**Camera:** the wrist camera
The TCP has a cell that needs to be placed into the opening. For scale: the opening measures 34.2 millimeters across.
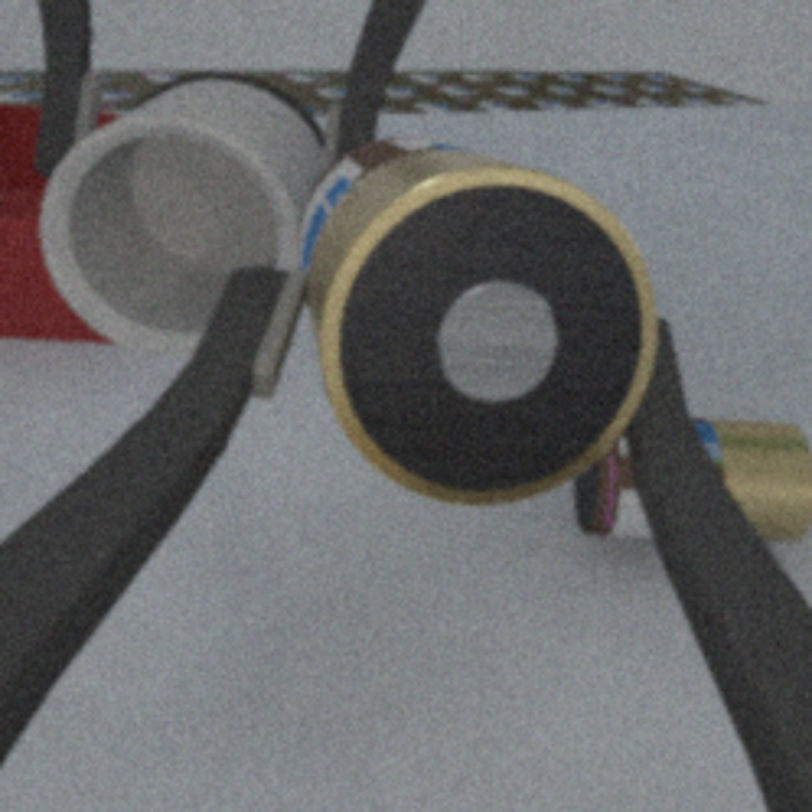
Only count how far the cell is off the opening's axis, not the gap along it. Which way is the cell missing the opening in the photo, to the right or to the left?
It's missing it to the right.

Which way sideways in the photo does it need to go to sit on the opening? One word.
left

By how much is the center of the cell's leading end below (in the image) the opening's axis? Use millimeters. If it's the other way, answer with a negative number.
-2

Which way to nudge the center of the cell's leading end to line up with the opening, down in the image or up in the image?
Down

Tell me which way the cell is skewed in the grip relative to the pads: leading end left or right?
Left

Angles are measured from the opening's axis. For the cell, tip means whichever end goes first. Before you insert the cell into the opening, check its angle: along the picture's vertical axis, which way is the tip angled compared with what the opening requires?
Down

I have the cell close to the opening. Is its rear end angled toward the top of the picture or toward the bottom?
Top

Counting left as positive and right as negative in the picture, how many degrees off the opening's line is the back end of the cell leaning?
-13°

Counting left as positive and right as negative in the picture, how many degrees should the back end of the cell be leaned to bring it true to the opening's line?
13°
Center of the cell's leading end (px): (405, 242)
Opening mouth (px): (170, 241)
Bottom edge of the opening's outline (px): (179, 338)
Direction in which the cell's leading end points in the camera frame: [-0.24, -0.09, 0.97]
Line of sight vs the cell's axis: 12°
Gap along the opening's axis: 6 mm
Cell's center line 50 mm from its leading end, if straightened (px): (364, 397)
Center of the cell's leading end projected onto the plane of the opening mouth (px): (408, 230)
